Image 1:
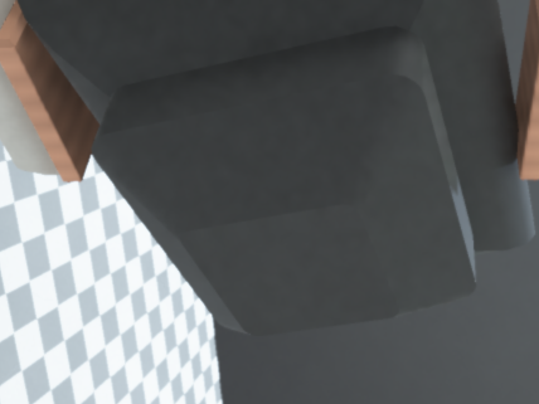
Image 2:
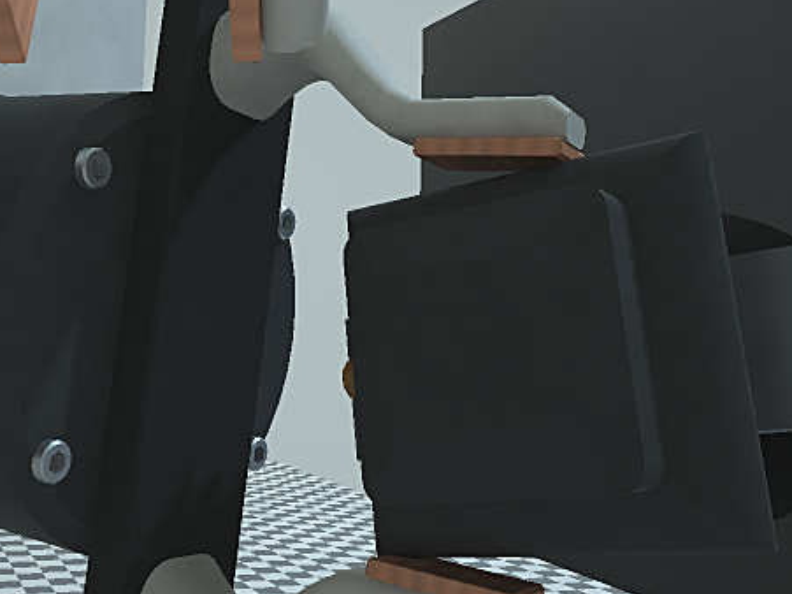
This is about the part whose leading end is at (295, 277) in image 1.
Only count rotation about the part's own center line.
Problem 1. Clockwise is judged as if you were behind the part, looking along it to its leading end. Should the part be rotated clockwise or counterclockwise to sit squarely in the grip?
counterclockwise
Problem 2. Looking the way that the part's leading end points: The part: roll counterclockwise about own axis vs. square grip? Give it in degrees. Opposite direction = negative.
-13
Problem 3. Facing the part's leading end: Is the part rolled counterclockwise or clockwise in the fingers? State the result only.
counterclockwise
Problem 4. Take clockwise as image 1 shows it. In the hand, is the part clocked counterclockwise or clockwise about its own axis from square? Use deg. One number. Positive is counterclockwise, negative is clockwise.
+13
